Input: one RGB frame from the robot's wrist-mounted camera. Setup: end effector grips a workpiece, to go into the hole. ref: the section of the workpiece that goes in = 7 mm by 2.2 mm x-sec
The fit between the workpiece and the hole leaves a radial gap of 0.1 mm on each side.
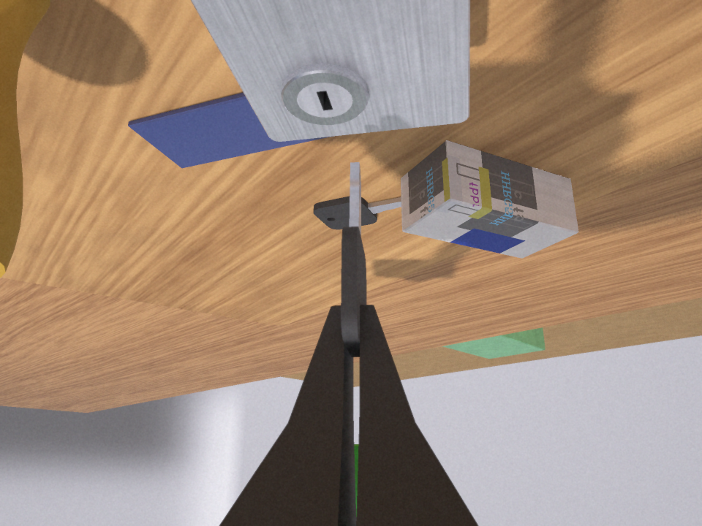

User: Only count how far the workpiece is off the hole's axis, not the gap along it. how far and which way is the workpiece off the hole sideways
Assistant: 7.4 mm right
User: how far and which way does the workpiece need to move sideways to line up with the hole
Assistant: 7.4 mm left
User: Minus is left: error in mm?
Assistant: 7.4 mm
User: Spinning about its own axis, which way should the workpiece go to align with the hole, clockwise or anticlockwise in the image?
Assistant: It should go anticlockwise.
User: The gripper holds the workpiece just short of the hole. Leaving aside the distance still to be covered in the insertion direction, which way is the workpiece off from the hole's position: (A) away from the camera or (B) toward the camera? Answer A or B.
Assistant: A
